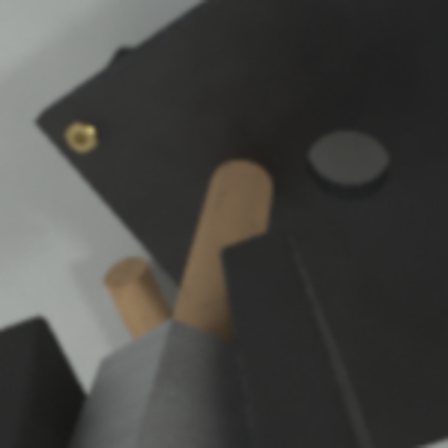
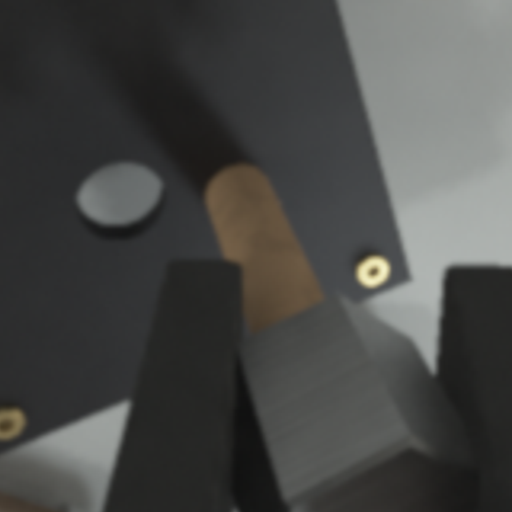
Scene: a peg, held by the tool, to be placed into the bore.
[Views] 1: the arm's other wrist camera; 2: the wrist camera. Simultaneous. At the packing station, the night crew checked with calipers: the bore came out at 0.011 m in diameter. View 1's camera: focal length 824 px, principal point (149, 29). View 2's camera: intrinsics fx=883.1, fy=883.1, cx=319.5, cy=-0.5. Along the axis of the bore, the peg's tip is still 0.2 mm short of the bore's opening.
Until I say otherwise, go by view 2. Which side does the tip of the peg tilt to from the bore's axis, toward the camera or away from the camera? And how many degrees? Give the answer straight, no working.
0°

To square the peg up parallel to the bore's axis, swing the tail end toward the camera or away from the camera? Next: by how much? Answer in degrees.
0°

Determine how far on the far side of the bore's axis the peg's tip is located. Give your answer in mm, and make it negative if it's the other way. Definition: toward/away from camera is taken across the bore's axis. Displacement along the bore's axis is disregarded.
+4.0

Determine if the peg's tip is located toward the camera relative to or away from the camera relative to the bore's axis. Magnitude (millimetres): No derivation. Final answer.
4.0 mm away

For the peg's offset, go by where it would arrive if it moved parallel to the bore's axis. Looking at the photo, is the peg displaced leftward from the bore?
No

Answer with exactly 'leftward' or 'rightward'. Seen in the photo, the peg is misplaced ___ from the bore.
rightward
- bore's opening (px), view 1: (348, 166)
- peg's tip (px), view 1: (241, 186)
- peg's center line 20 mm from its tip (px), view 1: (220, 281)
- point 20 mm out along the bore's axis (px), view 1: (346, 262)
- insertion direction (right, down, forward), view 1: [0.23, -0.39, 0.89]
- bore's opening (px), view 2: (121, 202)
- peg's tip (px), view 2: (238, 194)
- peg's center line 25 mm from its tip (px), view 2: (284, 307)
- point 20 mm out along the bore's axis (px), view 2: (135, 294)
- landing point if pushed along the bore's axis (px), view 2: (238, 193)
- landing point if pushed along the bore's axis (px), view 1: (242, 186)

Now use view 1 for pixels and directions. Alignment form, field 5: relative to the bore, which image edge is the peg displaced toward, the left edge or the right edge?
Left edge

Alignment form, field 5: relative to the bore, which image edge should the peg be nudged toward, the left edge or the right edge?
Right edge
